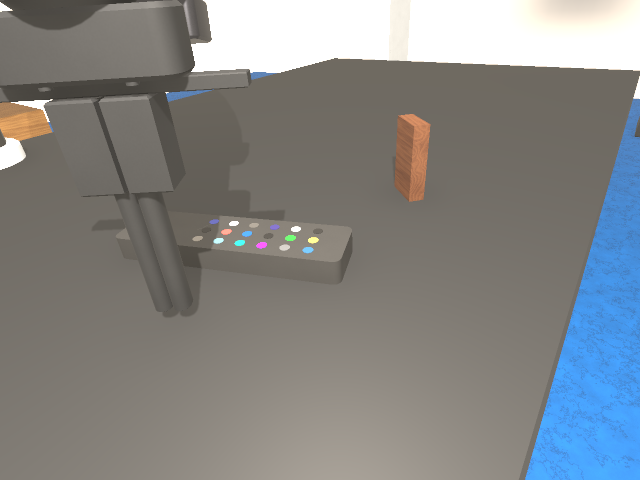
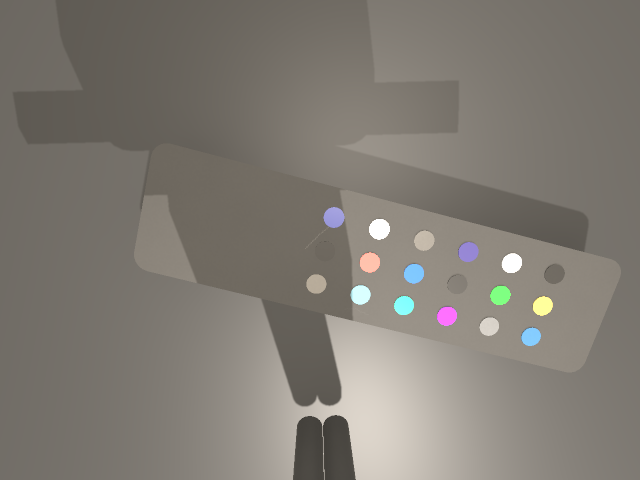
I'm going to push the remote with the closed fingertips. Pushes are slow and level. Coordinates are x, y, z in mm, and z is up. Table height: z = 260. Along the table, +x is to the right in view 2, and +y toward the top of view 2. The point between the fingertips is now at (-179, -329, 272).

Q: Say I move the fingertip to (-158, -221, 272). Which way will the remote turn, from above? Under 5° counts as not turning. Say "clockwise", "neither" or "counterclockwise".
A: clockwise
